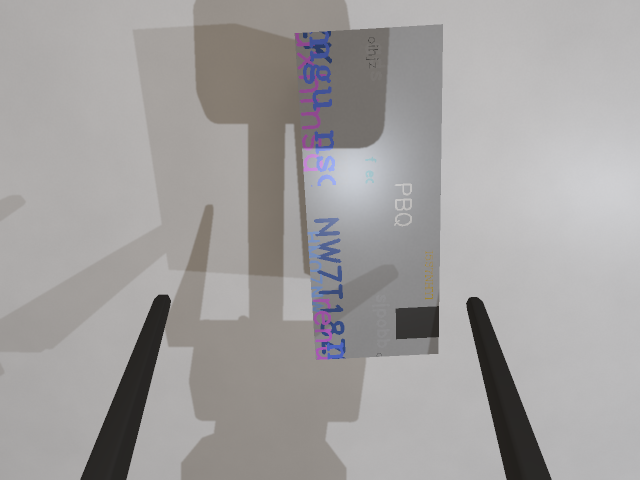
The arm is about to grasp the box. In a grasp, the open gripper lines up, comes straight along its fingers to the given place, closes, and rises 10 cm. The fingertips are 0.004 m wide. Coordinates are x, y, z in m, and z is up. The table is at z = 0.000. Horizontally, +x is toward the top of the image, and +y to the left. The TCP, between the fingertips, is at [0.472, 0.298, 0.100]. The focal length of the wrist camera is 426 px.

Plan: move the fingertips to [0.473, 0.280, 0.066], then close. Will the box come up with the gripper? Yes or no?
Yes

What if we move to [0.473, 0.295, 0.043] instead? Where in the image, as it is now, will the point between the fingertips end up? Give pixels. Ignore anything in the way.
[326, 240]

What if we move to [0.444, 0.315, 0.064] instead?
[272, 334]

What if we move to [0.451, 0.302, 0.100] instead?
[304, 366]

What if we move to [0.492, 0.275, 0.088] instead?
[398, 216]

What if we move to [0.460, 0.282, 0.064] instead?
[363, 290]

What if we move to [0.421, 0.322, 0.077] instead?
[251, 409]

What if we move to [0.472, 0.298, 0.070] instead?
[319, 265]
